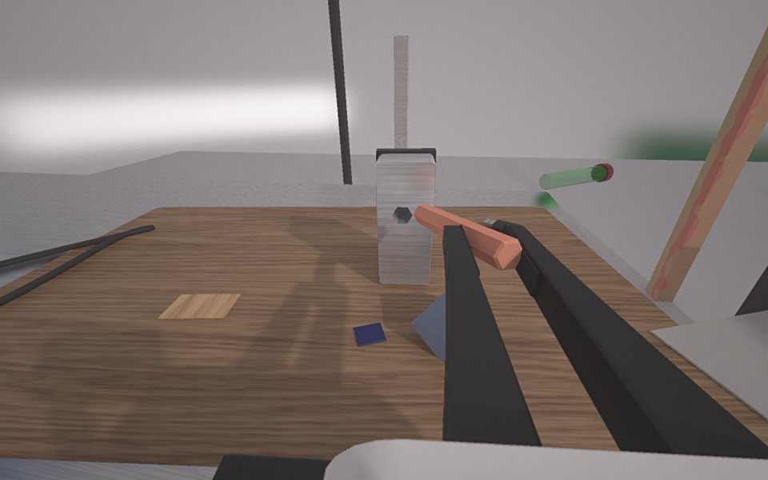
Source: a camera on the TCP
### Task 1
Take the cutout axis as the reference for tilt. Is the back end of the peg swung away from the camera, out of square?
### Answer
No
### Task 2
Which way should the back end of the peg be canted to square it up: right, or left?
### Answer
It should be canted left.
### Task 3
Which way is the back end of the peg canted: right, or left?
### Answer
It's canted right.
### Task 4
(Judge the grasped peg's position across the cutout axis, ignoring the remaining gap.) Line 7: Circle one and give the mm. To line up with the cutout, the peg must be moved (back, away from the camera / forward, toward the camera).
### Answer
Back, away from the camera, 12 mm
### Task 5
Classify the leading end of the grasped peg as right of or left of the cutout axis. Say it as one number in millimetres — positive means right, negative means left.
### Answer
13
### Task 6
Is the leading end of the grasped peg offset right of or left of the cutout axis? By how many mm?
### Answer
13 mm right
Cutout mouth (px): (402, 215)
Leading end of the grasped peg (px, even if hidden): (422, 213)
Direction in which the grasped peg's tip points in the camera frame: [-0.25, -0.27, 0.93]
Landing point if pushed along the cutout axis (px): (421, 198)
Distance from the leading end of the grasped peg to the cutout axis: 18 mm
